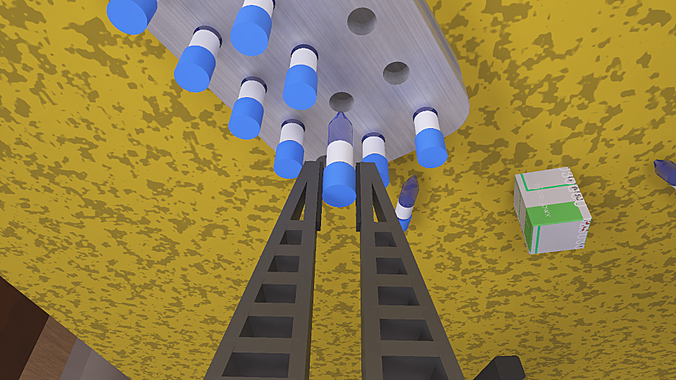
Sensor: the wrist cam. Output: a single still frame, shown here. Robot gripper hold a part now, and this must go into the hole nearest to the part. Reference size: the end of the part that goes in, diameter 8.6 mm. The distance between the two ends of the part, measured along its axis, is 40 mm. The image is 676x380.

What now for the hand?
It's lined up and straight, so guide it straight in.
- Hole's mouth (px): (341,102)
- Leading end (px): (340,113)
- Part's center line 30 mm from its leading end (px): (339,173)
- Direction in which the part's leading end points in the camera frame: [0.02, -0.74, 0.67]
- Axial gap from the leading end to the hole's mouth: 6.3 mm
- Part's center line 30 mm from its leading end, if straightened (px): (339,173)
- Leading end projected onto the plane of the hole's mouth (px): (341,102)
